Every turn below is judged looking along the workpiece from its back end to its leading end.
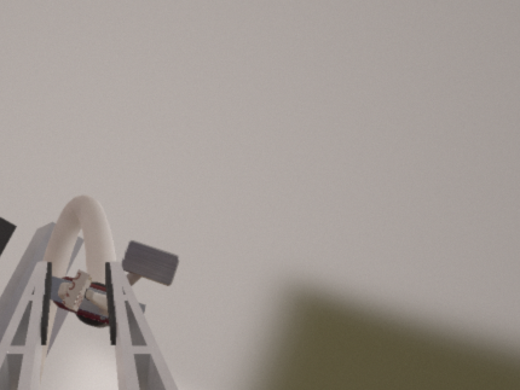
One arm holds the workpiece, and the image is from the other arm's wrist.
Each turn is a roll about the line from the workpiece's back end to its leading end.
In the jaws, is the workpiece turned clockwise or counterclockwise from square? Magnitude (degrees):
Counterclockwise, 9°

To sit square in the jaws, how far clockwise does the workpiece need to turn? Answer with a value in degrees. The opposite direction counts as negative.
9
